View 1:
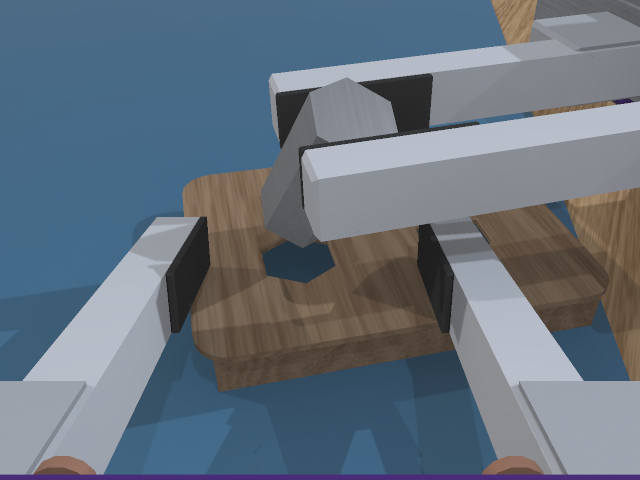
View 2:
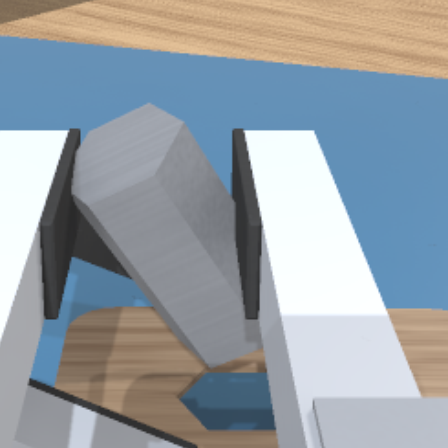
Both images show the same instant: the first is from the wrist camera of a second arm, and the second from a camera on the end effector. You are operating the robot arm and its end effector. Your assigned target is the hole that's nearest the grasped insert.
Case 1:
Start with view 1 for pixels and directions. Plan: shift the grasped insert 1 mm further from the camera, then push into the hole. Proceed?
Not yet. Tilt the grasped insert's top 19 degrees to the left and 26 degrees further from the camera, pivoting on its tip. Then make that move, and guide it straight in.
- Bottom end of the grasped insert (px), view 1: [297, 211]
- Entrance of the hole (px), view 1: [298, 256]
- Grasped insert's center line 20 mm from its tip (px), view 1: [329, 159]
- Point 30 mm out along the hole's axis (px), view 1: [293, 140]
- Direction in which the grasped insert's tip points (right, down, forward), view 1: [-0.34, 0.45, 0.83]
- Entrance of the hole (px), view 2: [238, 394]
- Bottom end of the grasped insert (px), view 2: [234, 315]
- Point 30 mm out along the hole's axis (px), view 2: [243, 209]
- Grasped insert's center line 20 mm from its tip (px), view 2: [168, 222]
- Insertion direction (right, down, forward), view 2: [0.00, 0.93, 0.38]
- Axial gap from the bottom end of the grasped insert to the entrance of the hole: 13 mm
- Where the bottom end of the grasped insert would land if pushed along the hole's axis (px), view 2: [232, 394]
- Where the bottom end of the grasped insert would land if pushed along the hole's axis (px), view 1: [299, 258]
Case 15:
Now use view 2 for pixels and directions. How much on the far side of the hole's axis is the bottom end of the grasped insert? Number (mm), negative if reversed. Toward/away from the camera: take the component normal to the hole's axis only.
0
